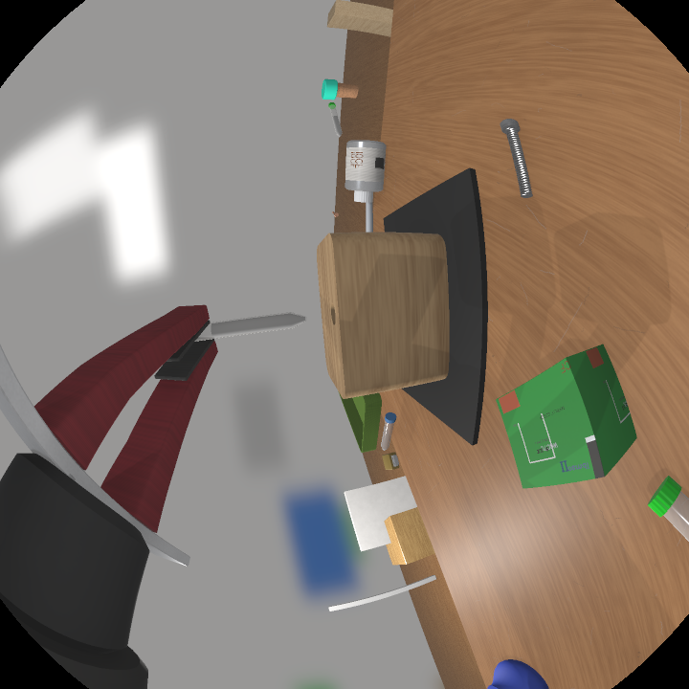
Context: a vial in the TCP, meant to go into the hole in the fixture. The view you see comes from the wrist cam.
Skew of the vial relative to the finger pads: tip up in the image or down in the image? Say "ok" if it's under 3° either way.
ok
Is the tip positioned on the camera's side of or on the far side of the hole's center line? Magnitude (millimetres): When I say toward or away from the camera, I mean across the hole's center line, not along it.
Unclear from this view: somewhere between 13.0 mm to the camera's side and 2.0 mm to the far side. A closer look or another angle would help.
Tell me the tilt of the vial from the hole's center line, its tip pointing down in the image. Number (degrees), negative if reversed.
0.0
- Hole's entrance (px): [333, 314]
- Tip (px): [306, 318]
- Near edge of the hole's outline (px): [335, 313]
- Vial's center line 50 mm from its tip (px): [224, 328]
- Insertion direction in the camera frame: [0.96, -0.13, 0.23]
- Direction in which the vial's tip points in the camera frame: [0.96, -0.13, 0.23]
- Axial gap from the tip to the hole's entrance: 16.6 mm
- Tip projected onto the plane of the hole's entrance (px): [333, 315]
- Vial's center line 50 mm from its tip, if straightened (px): [224, 328]
